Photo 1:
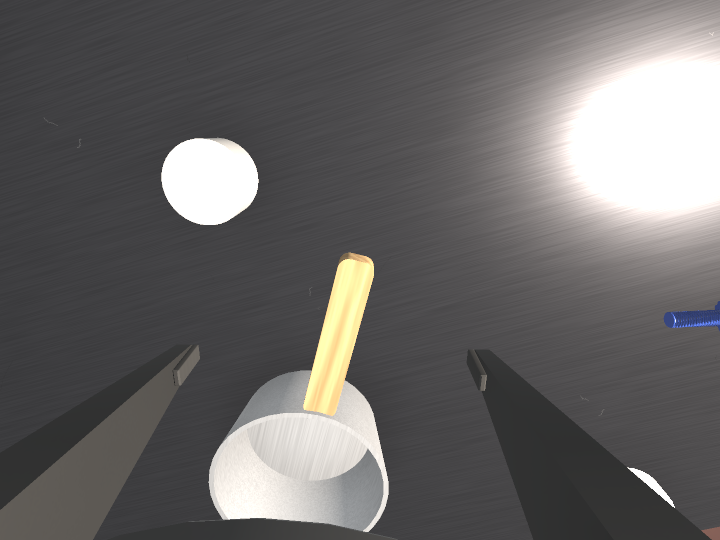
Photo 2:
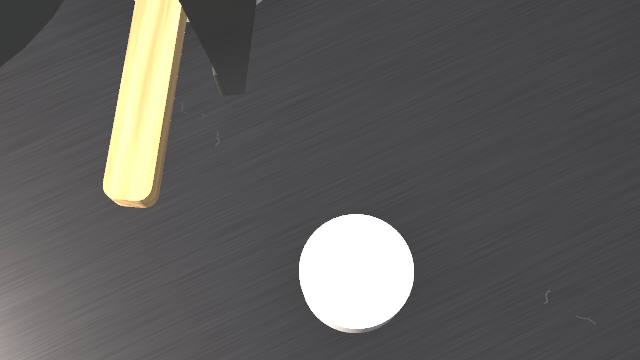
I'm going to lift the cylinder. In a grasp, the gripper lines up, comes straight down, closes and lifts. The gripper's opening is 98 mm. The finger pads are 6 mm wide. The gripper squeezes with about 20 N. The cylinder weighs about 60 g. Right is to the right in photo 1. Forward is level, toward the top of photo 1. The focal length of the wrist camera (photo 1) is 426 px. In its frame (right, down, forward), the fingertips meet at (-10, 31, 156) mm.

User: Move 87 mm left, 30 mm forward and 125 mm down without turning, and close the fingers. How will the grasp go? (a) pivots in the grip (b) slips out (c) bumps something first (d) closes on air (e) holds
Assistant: d

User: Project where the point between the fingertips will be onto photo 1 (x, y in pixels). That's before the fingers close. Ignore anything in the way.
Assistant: (206, 209)

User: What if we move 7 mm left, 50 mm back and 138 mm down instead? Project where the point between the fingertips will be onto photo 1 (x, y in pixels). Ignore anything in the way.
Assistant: (337, 319)

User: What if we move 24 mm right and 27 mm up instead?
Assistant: (406, 398)
